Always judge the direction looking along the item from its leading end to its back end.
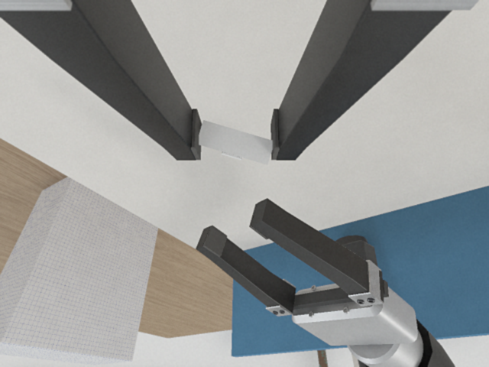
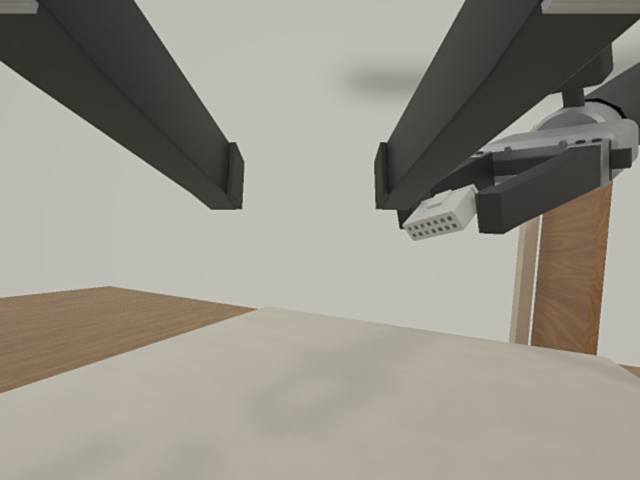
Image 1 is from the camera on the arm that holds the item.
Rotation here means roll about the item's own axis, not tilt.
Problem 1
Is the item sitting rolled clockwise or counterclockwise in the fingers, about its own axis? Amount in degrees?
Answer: 16 degrees counterclockwise
